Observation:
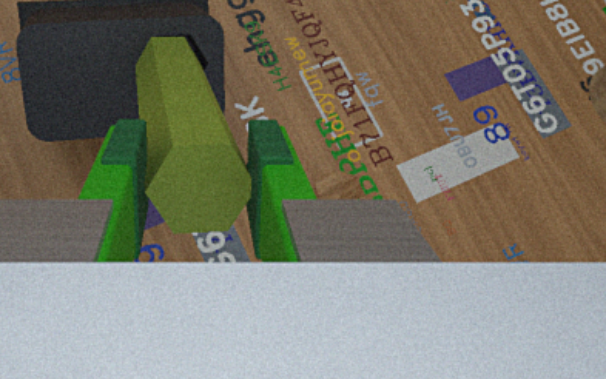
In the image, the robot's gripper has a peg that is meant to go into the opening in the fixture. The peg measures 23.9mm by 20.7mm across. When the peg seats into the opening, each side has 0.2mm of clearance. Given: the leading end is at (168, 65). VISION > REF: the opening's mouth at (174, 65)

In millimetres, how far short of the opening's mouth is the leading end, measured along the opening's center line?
Hard to tell when looking along the axis: roughly 0 to 19 mm. A side view would settle it.
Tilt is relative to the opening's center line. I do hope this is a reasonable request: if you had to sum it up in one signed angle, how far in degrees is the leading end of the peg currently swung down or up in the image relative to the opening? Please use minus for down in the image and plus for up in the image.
+3°
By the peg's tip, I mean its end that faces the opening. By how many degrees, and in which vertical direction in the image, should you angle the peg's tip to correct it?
3° down
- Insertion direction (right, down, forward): [-0.17, -0.37, 0.92]
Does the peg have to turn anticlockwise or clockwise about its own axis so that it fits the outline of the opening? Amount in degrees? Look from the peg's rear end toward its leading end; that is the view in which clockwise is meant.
2° anticlockwise
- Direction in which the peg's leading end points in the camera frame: [-0.11, -0.41, 0.91]
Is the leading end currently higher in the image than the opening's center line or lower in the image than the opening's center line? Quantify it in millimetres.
0.3 mm higher
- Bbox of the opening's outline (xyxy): [143, 35, 205, 93]
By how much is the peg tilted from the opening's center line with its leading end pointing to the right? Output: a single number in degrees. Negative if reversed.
3
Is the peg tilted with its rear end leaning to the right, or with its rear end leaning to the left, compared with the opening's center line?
Left
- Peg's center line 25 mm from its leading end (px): (173, 83)
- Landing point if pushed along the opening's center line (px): (167, 64)
